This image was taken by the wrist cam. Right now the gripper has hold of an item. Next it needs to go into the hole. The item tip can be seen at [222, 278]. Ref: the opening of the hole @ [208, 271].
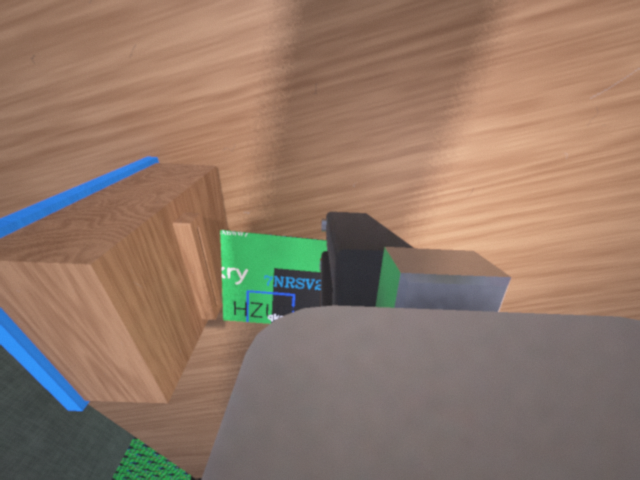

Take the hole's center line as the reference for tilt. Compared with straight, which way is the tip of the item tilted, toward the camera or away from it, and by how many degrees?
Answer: Toward the camera, 3.1°
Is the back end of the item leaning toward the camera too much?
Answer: No
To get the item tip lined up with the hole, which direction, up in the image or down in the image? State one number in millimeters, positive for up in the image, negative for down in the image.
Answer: 3.4
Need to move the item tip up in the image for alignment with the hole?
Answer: yes
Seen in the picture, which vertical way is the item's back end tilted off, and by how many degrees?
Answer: Down, 2.7°
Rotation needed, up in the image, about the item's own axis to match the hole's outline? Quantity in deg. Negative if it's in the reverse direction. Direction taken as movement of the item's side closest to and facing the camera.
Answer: -10.8
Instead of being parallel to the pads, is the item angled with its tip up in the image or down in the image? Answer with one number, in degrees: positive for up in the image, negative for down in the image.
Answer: 3.9
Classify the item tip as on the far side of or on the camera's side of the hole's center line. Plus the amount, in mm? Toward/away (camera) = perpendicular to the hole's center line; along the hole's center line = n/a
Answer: 4.1 mm to the camera's side
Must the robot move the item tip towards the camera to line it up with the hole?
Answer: no
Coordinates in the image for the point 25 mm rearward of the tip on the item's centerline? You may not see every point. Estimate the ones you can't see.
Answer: [269, 282]
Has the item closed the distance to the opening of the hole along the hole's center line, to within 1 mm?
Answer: no
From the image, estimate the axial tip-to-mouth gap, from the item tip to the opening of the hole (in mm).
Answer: 9.1
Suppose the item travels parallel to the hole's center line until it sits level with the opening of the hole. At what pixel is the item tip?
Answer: [204, 277]
